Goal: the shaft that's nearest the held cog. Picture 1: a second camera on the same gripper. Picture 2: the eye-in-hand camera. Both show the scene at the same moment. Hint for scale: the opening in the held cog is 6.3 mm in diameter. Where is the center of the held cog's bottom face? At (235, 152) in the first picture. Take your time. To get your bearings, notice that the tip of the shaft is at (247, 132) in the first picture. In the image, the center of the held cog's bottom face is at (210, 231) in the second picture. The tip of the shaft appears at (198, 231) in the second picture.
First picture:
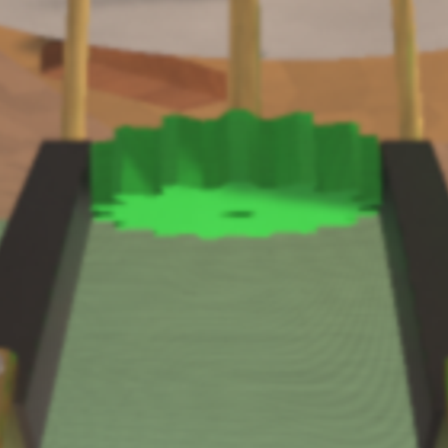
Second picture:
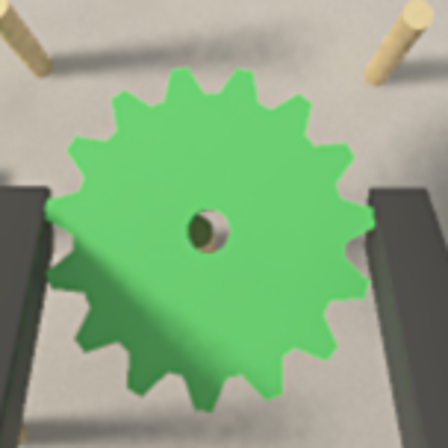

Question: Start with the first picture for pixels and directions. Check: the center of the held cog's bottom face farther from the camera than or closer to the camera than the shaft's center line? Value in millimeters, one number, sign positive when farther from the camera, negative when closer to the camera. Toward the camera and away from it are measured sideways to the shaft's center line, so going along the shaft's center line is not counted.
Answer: 0
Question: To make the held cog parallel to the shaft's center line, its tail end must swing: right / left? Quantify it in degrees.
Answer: left, 1 deg
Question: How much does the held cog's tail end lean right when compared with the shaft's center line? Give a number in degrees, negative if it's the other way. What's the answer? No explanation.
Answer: 1
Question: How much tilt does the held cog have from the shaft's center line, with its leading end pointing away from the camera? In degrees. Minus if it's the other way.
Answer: 3
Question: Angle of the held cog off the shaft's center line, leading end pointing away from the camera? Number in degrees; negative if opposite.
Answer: 3
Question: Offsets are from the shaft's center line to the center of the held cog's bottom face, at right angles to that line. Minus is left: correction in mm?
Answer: 2 mm
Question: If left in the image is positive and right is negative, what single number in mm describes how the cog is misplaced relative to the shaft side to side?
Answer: +2 mm
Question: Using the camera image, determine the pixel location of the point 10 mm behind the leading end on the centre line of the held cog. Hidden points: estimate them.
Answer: (236, 210)
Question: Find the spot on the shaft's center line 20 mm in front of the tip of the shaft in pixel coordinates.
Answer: (247, 250)
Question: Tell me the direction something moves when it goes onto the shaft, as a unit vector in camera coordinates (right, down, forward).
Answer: [0.01, -0.96, 0.28]
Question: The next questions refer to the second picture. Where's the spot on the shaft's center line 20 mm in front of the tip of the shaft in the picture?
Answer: (195, 224)
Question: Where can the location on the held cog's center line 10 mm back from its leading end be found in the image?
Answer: (208, 231)
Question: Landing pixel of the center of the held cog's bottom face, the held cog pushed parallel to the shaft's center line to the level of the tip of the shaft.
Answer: (210, 232)
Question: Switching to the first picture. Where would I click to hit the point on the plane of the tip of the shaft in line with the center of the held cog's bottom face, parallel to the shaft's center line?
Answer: (235, 132)
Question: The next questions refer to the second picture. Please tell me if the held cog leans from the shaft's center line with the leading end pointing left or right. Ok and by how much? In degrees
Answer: right, 1 deg
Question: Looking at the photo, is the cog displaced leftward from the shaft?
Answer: No
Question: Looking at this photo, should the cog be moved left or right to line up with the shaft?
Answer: It should be moved left.
